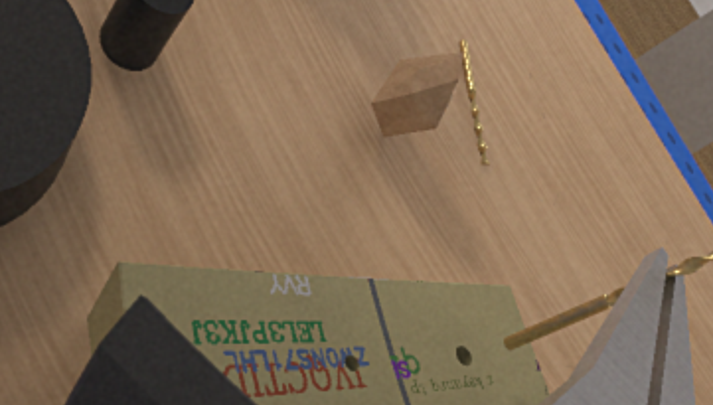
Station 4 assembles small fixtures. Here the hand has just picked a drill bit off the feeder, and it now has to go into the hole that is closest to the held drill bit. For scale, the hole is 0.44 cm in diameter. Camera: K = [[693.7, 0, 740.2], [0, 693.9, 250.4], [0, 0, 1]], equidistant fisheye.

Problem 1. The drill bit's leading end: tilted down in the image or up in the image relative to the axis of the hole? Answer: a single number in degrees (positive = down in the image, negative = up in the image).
-6

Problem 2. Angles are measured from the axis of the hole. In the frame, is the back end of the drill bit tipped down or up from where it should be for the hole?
down

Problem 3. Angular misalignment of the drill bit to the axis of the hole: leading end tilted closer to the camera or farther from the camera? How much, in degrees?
Closer, 10°

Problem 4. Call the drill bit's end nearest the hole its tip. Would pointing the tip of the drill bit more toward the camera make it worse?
Yes

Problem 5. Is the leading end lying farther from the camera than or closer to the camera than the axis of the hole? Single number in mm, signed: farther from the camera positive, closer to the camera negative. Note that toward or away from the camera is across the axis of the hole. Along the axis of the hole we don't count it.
6

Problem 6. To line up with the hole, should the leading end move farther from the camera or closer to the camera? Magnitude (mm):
Closer, 6 mm

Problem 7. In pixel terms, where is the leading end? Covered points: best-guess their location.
(507, 344)

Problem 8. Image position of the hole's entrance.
(463, 355)

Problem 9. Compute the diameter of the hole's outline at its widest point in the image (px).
22 px

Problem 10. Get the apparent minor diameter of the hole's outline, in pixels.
14 px

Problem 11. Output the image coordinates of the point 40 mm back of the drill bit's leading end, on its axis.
(681, 269)

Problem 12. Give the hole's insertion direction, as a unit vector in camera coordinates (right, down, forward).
[-0.84, 0.46, 0.29]

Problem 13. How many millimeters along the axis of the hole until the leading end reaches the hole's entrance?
7 mm

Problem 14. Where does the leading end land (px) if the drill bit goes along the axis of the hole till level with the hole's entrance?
(485, 356)

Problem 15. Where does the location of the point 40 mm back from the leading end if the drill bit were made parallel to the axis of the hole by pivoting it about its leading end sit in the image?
(662, 255)
